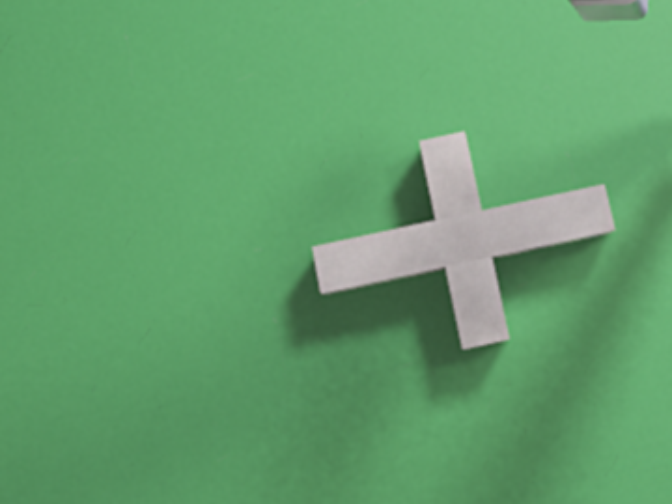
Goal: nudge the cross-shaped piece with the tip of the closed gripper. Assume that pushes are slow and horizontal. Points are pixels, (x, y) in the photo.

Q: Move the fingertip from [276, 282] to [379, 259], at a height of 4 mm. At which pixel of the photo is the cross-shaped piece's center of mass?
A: [464, 240]

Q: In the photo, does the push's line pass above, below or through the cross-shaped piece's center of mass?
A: Through it

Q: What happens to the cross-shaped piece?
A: It slides along with almost no turn.
